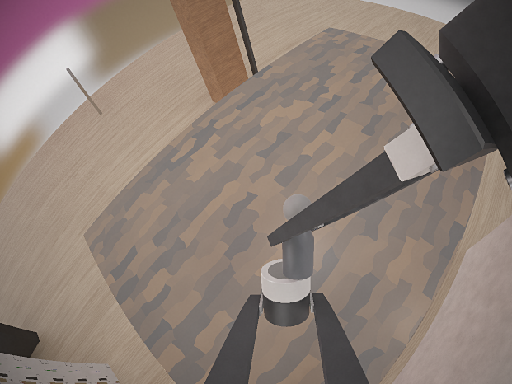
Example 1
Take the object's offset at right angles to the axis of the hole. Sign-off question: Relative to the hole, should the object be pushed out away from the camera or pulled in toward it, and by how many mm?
Out away from the camera, 4.1 mm

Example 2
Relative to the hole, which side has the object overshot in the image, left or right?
Right
